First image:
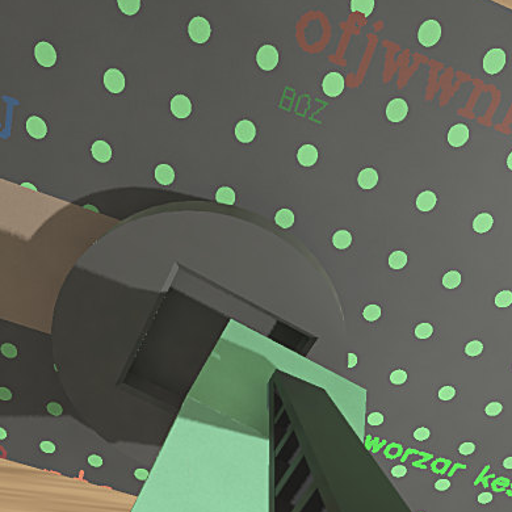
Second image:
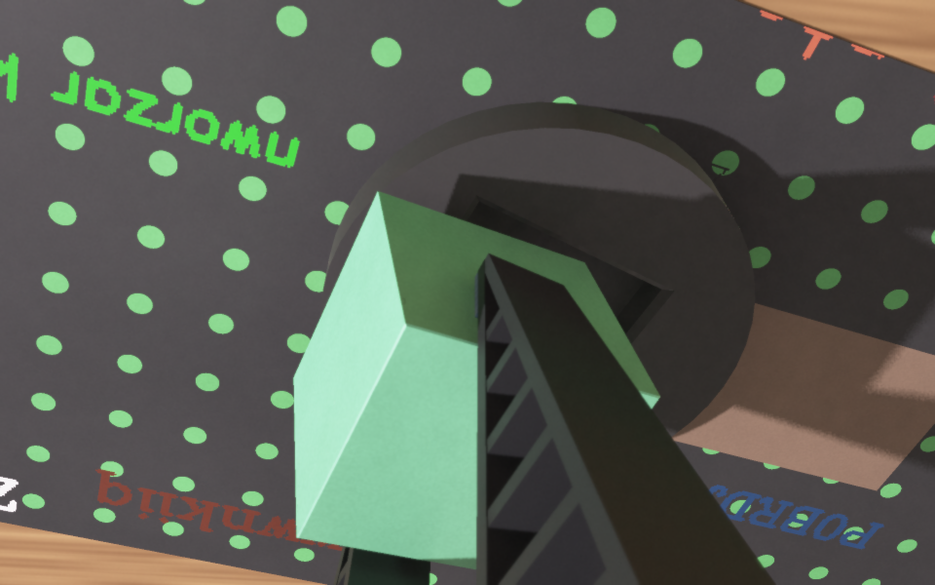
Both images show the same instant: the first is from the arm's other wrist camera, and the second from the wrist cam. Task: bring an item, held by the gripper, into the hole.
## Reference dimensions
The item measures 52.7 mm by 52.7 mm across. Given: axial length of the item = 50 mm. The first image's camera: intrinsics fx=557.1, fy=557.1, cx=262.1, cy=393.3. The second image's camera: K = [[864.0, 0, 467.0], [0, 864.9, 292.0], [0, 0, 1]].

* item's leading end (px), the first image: (266, 408)
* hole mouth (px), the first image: (213, 363)
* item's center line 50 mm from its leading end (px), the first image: (236, 501)
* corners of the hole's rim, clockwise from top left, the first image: (178, 269), (310, 339), (242, 442), (121, 385)
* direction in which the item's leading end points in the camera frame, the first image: [0.19, -0.52, 0.84]
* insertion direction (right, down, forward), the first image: [0.04, -0.51, 0.86]
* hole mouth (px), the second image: (518, 329)
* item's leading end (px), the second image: (437, 319)
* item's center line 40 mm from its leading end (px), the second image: (467, 432)
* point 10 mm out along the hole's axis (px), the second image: (521, 353)
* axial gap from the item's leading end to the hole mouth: 12.1 mm
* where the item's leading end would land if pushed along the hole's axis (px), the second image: (437, 291)
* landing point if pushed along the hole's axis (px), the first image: (267, 392)

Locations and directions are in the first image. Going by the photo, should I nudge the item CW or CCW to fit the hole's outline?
Nudge it 3° CW.

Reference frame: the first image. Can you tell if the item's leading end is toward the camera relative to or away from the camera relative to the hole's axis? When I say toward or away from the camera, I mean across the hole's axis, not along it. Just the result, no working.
away

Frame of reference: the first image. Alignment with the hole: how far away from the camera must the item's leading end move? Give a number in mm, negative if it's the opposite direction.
-9.1

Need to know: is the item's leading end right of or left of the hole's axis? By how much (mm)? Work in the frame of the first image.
right, 22.2 mm

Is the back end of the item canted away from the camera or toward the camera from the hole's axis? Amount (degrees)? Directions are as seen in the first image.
away, 2°

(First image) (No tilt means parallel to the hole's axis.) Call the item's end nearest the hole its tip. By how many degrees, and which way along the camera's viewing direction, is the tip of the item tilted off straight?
2° toward the camera

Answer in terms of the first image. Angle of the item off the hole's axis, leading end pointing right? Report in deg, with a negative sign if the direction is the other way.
8
